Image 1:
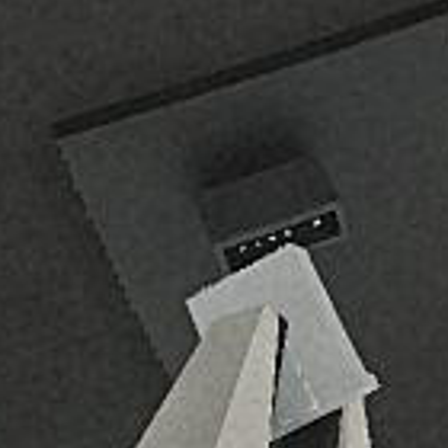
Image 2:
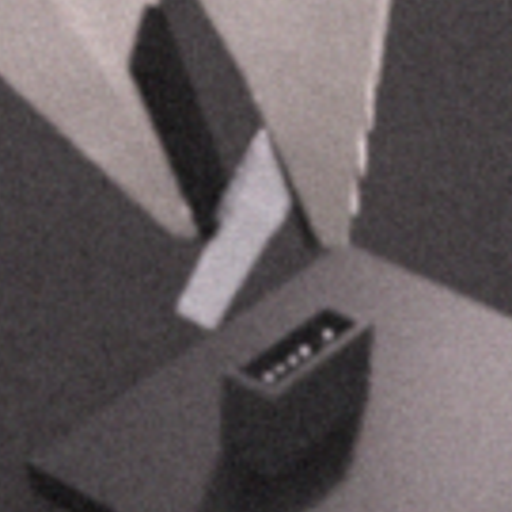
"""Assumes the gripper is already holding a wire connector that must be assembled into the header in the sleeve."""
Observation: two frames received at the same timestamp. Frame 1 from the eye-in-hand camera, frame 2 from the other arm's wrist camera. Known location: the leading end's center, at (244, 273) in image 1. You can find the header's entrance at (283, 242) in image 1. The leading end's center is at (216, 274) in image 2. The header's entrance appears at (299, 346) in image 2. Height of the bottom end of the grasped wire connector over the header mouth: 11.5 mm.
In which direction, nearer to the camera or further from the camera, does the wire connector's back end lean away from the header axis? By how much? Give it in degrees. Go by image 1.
25° further
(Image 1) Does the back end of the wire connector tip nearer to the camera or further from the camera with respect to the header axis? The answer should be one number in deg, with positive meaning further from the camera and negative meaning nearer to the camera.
+25
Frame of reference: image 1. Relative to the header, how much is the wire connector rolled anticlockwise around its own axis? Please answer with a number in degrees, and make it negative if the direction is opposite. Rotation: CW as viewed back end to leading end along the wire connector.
+23
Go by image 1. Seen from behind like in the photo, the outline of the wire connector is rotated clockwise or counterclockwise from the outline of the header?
counterclockwise
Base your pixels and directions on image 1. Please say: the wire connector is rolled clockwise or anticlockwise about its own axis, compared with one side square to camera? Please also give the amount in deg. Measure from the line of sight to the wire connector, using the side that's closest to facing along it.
22° anticlockwise
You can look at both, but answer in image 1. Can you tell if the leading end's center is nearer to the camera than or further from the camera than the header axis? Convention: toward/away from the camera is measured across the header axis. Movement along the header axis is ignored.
nearer
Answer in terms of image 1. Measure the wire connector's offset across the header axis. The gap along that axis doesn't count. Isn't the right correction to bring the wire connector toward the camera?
No
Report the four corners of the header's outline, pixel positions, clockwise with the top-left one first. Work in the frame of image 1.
(222, 249), (335, 209), (342, 234), (231, 273)
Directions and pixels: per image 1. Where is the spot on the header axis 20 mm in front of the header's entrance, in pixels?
(326, 331)
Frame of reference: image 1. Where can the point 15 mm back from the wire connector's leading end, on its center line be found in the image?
(287, 368)
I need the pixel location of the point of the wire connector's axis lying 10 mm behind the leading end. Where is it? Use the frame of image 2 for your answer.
(246, 224)
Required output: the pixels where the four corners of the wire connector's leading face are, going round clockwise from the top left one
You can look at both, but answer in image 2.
(221, 219), (256, 238), (211, 331), (175, 311)
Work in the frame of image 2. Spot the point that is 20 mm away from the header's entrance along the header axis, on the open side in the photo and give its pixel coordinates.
(306, 214)
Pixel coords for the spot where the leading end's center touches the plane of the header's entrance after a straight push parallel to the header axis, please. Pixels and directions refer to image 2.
(214, 348)
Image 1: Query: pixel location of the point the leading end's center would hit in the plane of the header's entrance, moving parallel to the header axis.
(224, 223)
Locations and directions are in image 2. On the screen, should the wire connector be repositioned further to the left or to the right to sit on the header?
It should be repositioned further to the right.
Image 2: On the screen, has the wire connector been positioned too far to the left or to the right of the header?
It has been positioned too far to the left.
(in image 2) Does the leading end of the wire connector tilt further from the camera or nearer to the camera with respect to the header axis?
further
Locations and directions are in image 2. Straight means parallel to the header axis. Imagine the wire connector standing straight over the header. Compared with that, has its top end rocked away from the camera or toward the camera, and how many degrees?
Toward the camera, 15 degrees.
